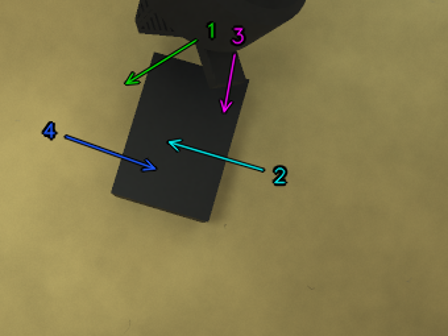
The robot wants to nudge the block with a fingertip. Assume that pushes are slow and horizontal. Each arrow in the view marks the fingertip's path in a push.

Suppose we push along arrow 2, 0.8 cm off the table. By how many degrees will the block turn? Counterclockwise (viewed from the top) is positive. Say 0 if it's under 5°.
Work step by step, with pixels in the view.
The push goes from (262, 170) to (169, 142).
In the view, it goes mostly left.
The center of mass is at (178, 141).
The push's line passes through the center of mass.
Pushing left, through the center of mass, slides it with almost no turn.
Answer: 0
